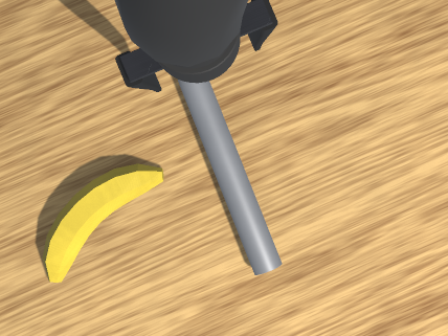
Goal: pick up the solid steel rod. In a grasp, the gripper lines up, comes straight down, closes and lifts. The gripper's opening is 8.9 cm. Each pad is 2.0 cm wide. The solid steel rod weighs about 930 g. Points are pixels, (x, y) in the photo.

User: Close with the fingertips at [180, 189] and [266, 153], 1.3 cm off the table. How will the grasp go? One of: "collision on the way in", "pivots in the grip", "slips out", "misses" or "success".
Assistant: success
